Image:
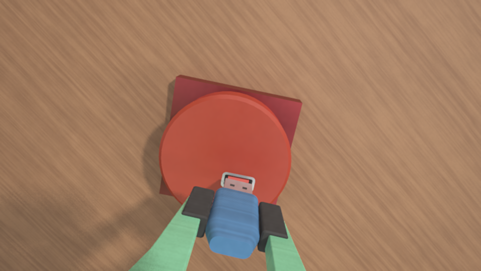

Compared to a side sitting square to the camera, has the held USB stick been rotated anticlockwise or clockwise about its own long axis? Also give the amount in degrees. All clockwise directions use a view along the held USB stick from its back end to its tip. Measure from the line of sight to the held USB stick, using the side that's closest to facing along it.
7 deg clockwise

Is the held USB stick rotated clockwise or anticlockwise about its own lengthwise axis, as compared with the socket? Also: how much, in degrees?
2 deg clockwise

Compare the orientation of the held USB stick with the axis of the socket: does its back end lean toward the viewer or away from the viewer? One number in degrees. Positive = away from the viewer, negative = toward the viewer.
+2

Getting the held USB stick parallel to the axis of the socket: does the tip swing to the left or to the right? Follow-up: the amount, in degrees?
1 deg left

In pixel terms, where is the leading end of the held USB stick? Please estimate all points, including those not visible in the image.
[237, 185]

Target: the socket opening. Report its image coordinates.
[237, 182]

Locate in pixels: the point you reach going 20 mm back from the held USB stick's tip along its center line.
[235, 209]

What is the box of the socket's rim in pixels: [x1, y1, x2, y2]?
[223, 174, 252, 190]

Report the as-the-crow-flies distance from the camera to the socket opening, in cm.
12.6 cm

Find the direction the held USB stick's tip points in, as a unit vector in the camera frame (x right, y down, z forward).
[0.04, -0.27, 0.96]

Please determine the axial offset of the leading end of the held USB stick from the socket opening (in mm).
4

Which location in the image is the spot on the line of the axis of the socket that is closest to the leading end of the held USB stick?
[237, 185]

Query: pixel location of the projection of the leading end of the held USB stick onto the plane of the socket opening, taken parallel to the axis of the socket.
[238, 181]

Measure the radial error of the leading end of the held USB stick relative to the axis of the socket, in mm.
0
